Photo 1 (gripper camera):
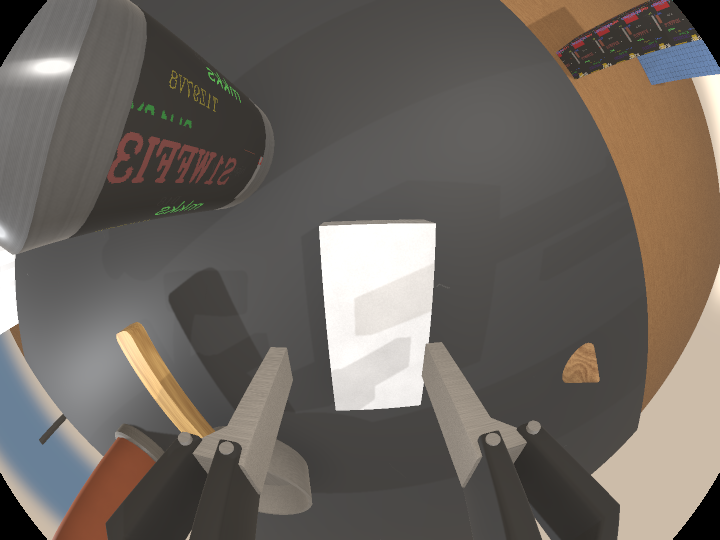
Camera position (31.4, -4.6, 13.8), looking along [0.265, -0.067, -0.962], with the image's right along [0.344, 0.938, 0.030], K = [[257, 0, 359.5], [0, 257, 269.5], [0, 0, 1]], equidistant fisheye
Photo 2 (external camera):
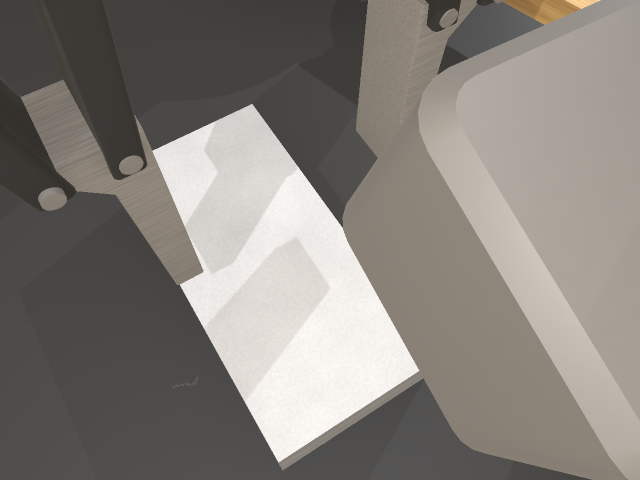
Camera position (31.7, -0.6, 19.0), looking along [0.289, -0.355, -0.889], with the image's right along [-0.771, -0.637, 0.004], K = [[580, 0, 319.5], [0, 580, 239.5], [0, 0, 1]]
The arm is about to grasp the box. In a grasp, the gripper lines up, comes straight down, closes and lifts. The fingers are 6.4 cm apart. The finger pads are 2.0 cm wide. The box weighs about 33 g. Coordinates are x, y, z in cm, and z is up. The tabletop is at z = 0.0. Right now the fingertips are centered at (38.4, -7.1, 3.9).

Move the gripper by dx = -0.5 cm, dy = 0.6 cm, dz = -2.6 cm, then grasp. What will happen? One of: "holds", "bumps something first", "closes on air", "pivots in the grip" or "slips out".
bumps something first
